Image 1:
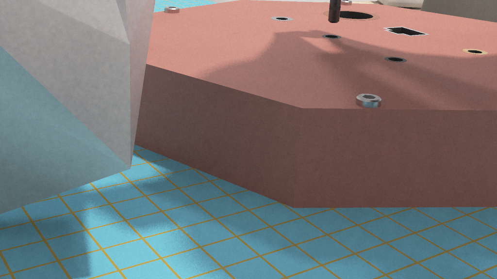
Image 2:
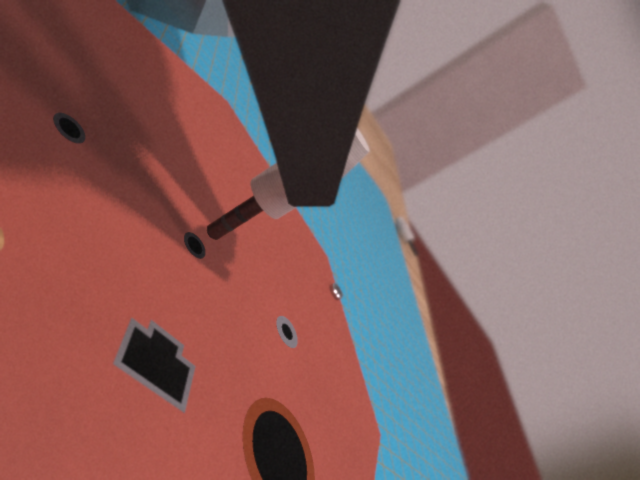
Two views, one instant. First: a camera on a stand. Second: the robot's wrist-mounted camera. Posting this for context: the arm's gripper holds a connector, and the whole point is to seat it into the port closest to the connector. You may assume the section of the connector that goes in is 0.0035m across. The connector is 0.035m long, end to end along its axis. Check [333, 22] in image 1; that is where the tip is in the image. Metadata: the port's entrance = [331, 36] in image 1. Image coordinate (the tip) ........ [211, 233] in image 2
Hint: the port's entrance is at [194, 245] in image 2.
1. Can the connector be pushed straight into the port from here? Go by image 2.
Yes. It's lined up and straight, so slide it straight in.
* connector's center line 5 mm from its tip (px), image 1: [335, 6]
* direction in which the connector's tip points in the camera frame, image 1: [-0.05, 0.93, 0.36]
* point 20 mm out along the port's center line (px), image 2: [272, 195]
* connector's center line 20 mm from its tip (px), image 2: [291, 182]
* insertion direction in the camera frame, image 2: [-0.81, 0.46, 0.35]
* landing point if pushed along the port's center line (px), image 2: [194, 244]
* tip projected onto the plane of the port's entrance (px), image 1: [332, 36]
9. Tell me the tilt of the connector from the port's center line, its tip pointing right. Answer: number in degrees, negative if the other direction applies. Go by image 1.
0
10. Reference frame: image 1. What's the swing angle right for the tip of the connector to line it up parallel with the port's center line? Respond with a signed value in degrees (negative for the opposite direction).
0
